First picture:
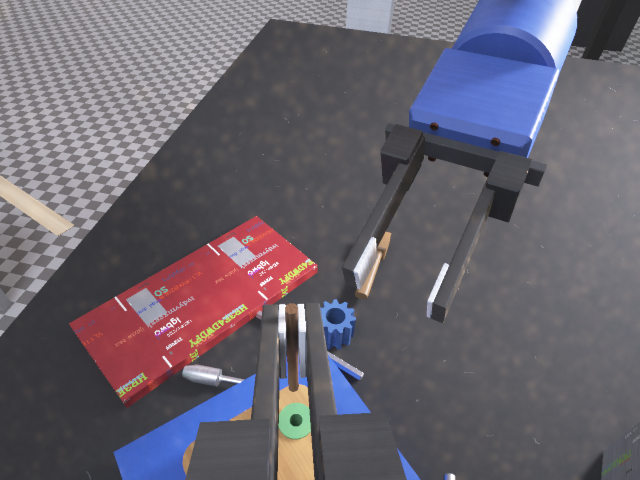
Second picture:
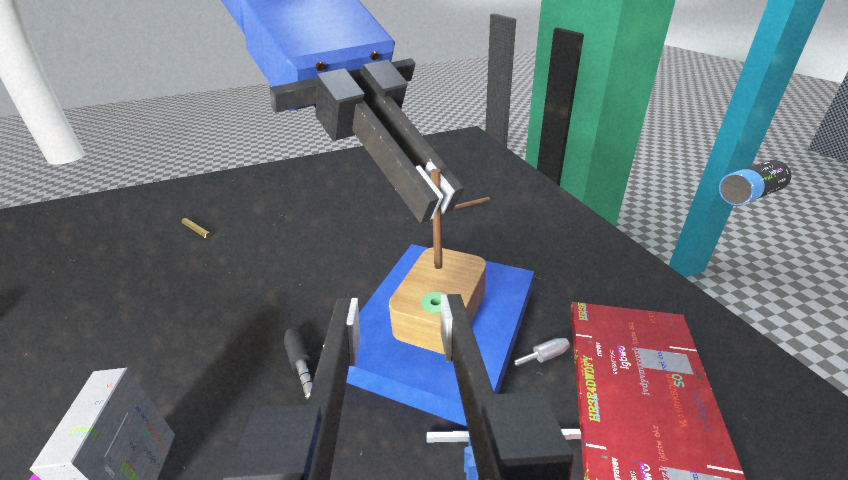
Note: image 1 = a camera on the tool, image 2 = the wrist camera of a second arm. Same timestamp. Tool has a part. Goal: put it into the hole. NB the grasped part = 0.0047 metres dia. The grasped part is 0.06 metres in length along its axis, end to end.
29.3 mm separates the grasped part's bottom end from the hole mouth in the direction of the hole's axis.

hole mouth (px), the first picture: (296, 420)
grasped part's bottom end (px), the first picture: (293, 386)
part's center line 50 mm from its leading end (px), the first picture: (291, 324)
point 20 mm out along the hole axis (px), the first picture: (295, 402)
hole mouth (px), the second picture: (435, 301)
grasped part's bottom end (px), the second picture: (438, 266)
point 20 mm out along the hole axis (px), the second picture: (434, 276)
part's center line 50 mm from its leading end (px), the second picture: (436, 189)
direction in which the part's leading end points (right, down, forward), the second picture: [0.03, 0.82, 0.58]
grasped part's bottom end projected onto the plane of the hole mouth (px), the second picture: (439, 303)
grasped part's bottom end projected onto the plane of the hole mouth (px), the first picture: (294, 414)
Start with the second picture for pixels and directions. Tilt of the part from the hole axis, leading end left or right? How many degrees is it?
0°
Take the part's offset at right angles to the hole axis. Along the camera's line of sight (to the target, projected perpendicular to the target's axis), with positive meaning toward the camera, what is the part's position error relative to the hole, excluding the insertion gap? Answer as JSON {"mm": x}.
{"mm": 1.9}
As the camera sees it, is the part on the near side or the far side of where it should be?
the near side
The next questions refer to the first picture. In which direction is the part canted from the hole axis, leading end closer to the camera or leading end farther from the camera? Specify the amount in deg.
0°
